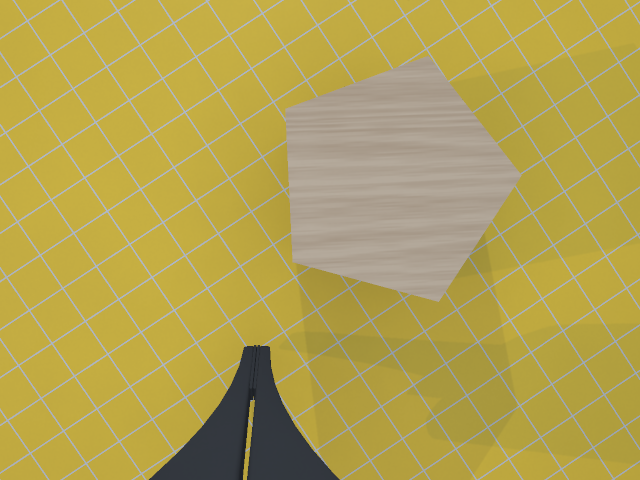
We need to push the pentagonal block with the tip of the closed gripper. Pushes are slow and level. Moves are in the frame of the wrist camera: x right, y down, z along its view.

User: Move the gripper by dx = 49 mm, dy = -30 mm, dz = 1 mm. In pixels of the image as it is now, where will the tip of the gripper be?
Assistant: [431, 243]

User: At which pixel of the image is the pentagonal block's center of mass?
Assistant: [383, 187]

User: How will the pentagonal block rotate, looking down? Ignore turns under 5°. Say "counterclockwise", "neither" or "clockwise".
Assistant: counterclockwise
